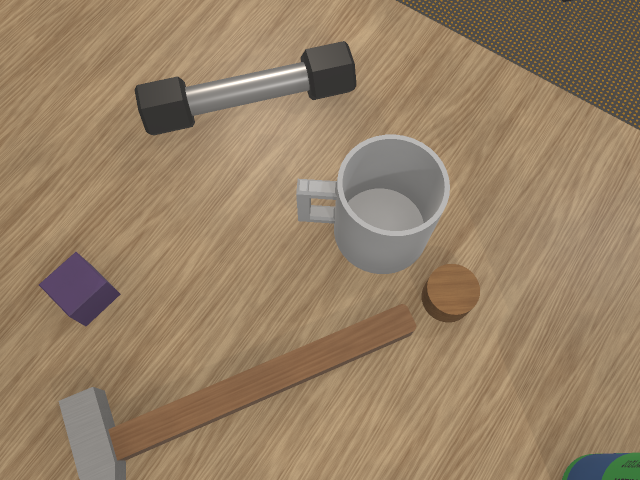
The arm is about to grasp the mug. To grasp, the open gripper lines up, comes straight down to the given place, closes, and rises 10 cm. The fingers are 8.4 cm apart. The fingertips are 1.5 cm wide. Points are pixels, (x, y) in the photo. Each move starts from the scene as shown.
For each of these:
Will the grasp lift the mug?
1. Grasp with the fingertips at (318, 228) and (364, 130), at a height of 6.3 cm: Yes.
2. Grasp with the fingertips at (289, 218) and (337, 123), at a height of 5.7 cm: Yes.
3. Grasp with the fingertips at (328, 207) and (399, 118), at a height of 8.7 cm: No.
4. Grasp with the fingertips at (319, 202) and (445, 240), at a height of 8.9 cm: No.
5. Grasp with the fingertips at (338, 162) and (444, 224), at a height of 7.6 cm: Yes.
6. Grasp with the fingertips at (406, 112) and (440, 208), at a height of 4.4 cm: No.
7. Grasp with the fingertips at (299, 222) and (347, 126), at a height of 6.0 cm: Yes.
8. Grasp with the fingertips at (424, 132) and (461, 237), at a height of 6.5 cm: No.
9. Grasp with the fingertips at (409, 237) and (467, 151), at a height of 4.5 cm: No.
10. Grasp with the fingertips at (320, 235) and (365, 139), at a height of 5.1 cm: Yes.
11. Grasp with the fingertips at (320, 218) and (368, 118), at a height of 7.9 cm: No.
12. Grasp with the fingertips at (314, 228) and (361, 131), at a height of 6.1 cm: Yes.
